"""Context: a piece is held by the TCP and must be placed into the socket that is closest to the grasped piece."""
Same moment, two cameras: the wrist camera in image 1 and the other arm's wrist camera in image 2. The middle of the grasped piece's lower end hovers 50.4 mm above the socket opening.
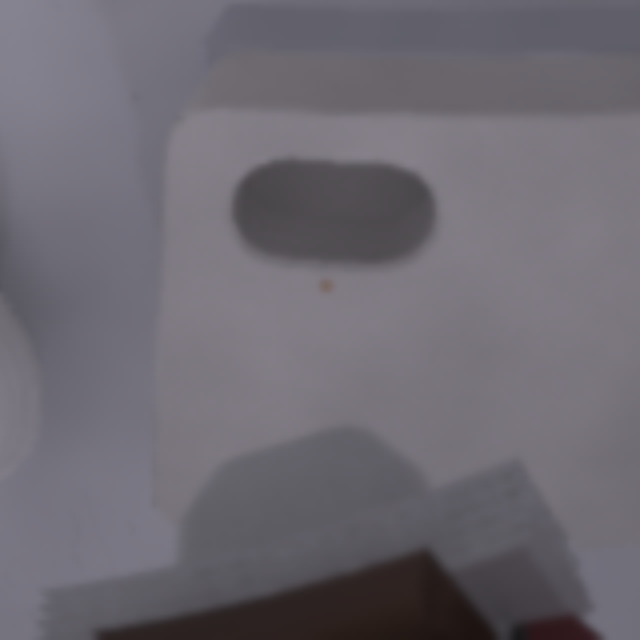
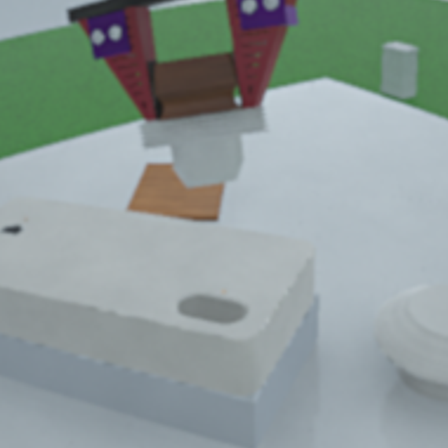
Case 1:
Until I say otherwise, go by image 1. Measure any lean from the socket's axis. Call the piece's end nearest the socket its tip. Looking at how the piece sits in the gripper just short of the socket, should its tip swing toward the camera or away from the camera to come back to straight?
Its tip should swing 11° away from the camera.
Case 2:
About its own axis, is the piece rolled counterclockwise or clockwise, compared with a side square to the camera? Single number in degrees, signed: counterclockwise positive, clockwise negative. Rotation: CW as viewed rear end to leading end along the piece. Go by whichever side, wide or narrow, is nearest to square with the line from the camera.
19
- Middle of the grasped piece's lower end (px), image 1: (298, 469)
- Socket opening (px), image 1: (332, 215)
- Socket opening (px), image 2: (211, 307)
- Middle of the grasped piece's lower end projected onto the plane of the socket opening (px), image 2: (217, 294)
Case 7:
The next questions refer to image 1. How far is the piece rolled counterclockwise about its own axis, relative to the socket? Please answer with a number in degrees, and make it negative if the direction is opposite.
26
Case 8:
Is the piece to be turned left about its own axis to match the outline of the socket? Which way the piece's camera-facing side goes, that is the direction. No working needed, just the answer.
No
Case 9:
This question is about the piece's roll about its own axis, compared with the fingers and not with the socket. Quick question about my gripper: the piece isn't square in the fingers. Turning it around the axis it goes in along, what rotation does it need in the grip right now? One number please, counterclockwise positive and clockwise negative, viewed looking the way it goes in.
-25°
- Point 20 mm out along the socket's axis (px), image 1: (319, 277)
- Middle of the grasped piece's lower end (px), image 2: (212, 182)
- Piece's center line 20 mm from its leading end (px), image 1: (313, 609)
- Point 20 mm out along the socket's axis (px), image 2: (209, 264)
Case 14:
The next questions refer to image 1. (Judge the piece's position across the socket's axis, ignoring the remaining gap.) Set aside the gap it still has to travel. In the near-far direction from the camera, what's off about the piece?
It's too far from the camera.
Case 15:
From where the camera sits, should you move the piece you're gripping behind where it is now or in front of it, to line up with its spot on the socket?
In front
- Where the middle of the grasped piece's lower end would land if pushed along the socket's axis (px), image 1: (338, 271)
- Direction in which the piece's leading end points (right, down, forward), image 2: [0.15, 0.93, 0.33]
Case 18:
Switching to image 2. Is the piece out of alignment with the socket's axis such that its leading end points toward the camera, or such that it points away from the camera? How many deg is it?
Toward, 16°
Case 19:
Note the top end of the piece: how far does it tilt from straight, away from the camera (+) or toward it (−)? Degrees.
16°
